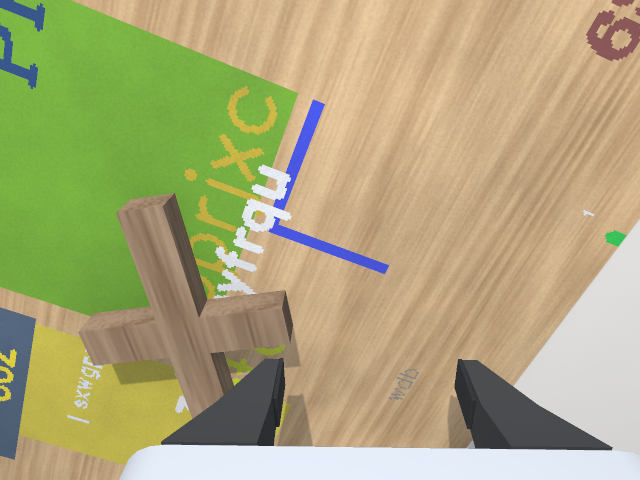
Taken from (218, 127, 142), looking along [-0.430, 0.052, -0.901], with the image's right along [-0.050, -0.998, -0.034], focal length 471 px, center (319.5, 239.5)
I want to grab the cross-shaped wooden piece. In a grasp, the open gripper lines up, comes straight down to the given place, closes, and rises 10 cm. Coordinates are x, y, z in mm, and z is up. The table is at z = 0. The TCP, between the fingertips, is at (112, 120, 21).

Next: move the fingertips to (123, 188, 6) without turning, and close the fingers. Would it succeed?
No.

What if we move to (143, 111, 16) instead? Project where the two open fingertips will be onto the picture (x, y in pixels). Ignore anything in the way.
(305, 281) and (489, 281)

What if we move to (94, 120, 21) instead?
(288, 410) and (452, 412)

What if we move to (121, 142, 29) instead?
(207, 369) and (390, 370)

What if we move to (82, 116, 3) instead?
(305, 399) and (450, 401)

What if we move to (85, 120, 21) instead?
(290, 431) and (450, 433)
